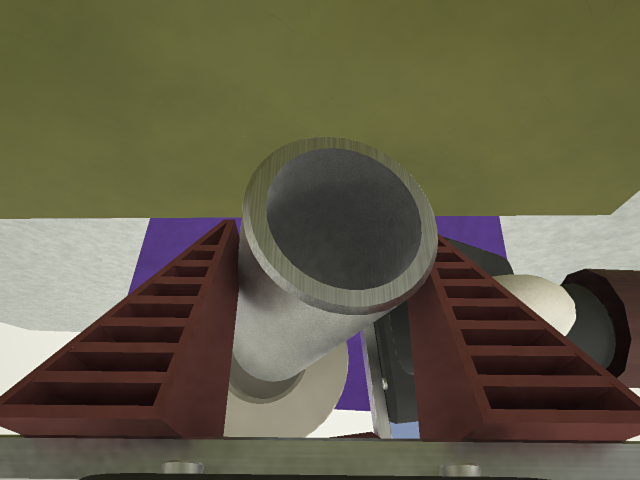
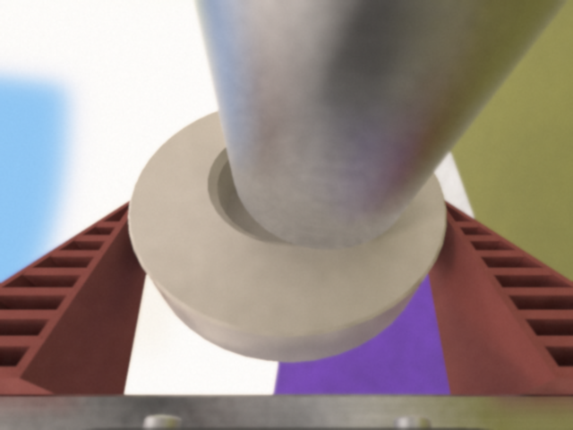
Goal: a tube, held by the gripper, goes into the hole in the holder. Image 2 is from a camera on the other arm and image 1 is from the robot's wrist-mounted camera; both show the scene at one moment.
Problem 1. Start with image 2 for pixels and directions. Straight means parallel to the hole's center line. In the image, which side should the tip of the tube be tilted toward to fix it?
Right
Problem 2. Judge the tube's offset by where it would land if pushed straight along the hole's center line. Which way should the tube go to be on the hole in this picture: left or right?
left
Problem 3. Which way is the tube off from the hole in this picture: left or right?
right
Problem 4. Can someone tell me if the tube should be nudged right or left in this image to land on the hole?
It should be nudged left.
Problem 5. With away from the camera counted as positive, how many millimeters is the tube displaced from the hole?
-6 mm
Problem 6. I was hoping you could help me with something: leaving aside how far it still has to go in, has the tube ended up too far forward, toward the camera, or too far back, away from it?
forward
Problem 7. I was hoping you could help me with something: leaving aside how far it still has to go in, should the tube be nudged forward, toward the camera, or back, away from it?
back
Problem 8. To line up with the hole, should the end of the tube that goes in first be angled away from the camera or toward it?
toward
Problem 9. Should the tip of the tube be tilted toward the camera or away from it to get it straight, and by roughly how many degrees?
Toward the camera, 13°
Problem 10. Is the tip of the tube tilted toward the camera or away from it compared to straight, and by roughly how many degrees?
Away from the camera, 13°
